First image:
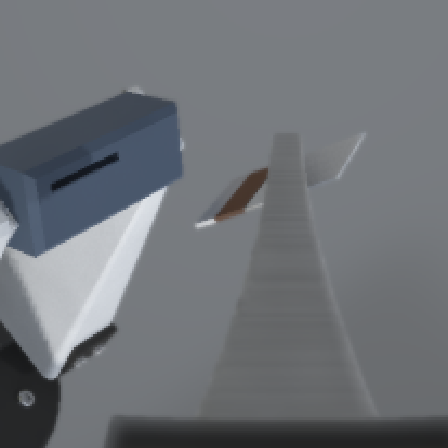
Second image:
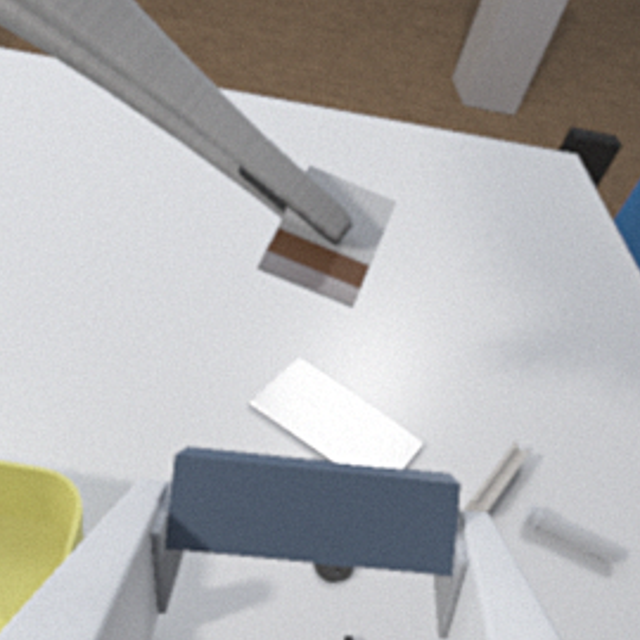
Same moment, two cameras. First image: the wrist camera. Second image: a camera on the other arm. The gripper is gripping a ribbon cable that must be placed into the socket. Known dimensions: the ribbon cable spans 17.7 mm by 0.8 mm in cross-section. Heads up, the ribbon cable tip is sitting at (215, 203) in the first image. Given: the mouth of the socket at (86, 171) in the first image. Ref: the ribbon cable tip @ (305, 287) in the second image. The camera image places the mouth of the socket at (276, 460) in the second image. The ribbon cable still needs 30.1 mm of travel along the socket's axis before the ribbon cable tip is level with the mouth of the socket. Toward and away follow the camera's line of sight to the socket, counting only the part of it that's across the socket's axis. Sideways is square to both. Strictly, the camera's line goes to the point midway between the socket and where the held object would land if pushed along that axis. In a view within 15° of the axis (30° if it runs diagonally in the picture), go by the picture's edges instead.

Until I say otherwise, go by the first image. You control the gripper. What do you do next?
Swing the ribbon cable's rear end 28 degrees toward the bottom of the picture, pivoting on its tip. Turn it 5 degrees clockwise, as seen from its rear end. Move the ribbon cable 0.9 mm toward the bottom of the picture and 1.8 mm toward the viewer. Then guide it straight in.
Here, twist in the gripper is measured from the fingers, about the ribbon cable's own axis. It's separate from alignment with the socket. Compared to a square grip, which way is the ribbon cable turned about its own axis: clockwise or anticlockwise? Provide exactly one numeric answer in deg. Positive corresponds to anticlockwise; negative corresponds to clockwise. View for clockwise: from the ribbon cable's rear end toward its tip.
+1
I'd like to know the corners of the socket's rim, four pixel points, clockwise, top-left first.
(51, 184), (118, 151), (119, 159), (52, 192)
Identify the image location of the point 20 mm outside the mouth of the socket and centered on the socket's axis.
(164, 194)
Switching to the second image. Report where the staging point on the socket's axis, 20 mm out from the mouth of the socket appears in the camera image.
(288, 344)
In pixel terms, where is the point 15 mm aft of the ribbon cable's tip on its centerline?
(332, 229)
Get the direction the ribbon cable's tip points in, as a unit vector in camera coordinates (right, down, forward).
[-0.29, 0.84, -0.46]
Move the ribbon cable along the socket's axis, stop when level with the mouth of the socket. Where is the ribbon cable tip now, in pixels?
(287, 462)
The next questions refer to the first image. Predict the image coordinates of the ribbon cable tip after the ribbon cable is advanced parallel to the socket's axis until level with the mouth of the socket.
(94, 168)
